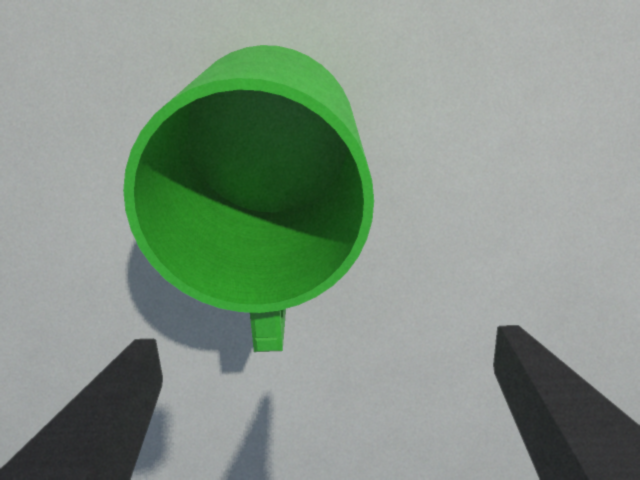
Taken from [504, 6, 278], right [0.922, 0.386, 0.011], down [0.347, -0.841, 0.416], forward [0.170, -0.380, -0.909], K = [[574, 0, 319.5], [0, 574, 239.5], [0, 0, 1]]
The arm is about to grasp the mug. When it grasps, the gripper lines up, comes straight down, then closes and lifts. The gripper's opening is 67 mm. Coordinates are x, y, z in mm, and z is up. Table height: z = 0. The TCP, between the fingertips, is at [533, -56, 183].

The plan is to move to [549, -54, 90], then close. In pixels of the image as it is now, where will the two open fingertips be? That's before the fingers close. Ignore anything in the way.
[271, 208] and [462, 201]

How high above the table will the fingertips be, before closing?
90 mm

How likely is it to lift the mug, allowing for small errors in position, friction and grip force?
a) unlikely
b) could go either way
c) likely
c
